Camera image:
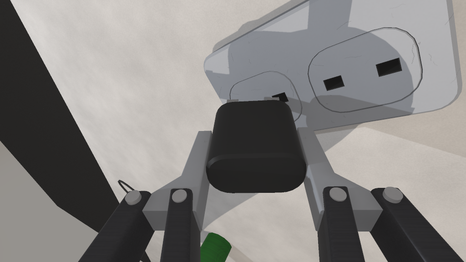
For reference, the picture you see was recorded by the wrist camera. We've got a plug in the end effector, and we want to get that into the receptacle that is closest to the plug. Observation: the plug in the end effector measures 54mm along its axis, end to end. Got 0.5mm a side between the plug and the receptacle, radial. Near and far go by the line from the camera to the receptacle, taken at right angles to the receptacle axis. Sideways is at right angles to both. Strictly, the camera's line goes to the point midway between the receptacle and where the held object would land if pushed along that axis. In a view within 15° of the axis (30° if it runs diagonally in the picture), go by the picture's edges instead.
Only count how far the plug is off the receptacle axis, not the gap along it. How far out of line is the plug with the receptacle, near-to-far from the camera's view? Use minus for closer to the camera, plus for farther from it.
-2.8 mm
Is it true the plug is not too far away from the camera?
Yes
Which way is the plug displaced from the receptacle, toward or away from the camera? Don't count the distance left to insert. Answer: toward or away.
toward
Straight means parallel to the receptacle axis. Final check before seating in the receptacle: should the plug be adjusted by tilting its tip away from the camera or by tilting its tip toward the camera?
It should be adjusted by tilting its tip 13° toward the camera.
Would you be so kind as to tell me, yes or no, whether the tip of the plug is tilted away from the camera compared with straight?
Yes
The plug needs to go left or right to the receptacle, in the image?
Right
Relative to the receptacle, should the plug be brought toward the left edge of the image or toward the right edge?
It should be brought toward the right edge.
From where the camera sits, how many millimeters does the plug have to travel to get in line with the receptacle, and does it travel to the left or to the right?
5.6 mm, to the right
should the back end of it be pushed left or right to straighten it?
left
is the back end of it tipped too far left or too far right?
right
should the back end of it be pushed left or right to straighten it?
left
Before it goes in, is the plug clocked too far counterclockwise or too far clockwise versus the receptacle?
clockwise
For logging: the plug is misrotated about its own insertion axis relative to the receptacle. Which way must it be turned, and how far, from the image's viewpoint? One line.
counterclockwise 27 degrees
